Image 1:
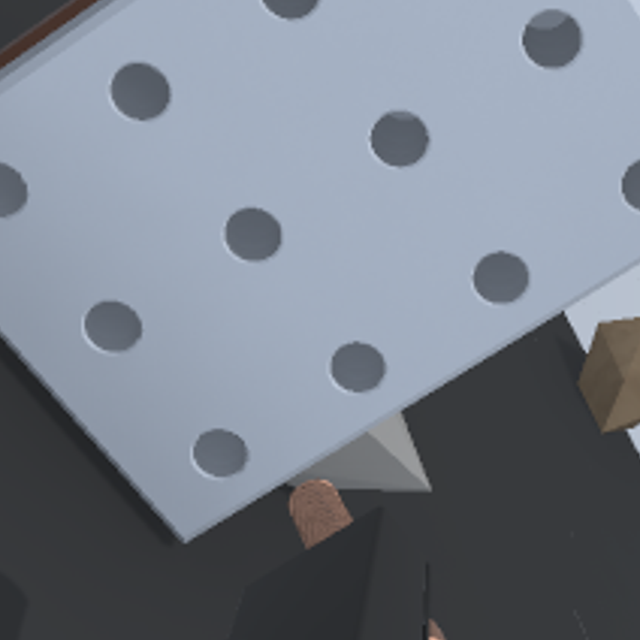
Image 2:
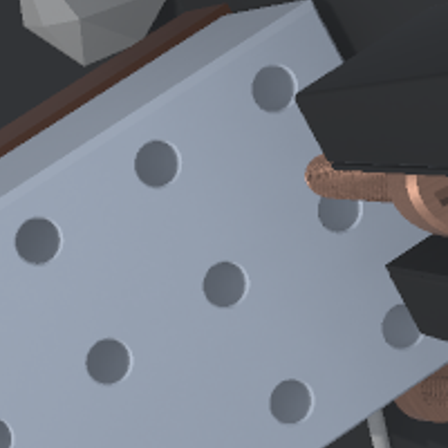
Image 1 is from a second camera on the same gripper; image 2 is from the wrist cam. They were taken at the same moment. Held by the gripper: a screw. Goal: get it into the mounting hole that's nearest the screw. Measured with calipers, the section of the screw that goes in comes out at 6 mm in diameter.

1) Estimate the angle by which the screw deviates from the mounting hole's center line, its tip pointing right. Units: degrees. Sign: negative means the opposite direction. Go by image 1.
-19.4
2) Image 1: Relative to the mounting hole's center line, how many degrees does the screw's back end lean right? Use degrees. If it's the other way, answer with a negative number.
19.4
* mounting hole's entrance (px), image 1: [357, 369]
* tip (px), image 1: [312, 500]
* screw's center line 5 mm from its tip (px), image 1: [323, 523]
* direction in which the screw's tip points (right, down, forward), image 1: [-0.36, -0.36, 0.86]
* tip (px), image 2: [329, 175]
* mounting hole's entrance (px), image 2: [158, 164]
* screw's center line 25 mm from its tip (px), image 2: [424, 176]
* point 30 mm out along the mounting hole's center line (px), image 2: [284, 171]
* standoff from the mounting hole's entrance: 34.5 mm
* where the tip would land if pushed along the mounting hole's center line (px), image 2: [174, 166]
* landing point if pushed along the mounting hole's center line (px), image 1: [336, 367]
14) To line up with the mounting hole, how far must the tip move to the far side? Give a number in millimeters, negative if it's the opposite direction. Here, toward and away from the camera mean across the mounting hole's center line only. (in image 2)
-2.8
